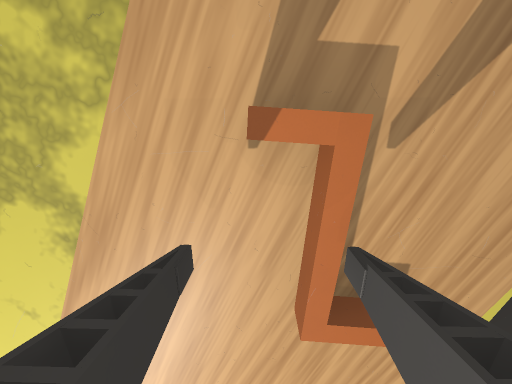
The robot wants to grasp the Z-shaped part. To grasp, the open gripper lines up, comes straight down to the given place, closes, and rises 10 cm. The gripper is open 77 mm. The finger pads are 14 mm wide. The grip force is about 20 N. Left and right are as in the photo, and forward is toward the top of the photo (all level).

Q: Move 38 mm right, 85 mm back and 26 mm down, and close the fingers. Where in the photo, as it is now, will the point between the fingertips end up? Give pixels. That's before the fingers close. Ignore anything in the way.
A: (315, 336)

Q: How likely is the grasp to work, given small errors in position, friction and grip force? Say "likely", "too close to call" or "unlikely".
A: unlikely

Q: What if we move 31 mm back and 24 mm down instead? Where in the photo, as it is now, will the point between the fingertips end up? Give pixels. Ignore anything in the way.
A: (266, 276)

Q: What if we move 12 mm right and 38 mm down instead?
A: (283, 225)

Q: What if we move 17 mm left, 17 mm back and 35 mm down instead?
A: (241, 248)
